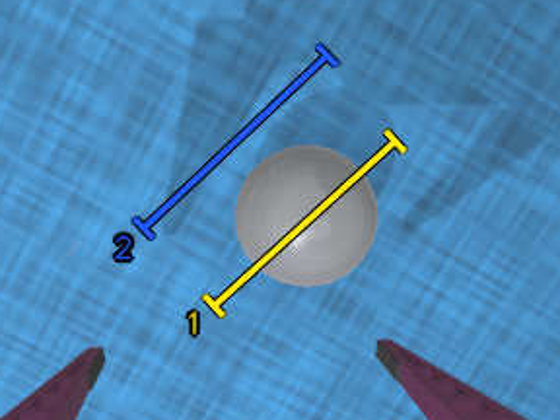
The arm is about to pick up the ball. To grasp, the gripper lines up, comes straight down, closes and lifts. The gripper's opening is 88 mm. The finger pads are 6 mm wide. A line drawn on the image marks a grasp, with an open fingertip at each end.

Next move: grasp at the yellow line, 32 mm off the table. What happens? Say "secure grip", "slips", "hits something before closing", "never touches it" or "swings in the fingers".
secure grip
